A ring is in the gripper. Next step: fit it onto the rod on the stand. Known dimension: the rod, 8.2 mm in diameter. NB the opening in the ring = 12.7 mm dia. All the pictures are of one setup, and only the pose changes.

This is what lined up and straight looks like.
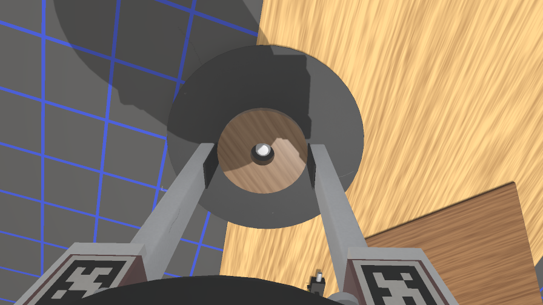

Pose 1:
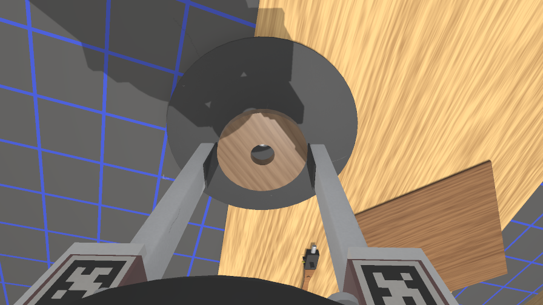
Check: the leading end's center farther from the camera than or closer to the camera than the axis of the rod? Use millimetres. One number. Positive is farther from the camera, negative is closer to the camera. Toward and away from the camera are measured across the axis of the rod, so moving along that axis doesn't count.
0
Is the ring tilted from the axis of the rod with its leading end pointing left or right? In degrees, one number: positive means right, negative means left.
-0.1

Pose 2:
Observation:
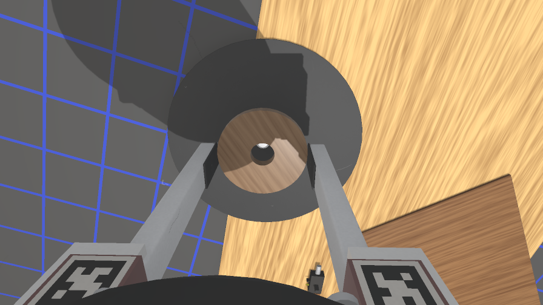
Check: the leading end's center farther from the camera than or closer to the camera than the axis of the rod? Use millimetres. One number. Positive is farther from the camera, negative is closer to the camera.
+3
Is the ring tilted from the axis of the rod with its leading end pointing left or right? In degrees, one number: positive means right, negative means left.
-0.4
